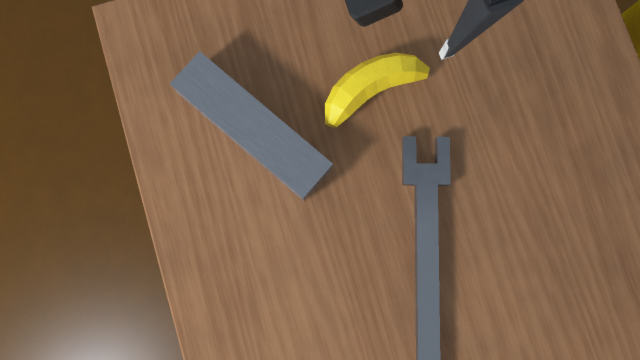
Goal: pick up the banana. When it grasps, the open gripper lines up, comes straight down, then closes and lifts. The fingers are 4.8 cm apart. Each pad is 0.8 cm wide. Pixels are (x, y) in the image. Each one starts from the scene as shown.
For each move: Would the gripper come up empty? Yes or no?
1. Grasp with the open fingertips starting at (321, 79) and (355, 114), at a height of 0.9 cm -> No
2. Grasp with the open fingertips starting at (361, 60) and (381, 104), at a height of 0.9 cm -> No
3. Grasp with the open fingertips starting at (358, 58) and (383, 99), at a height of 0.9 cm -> No
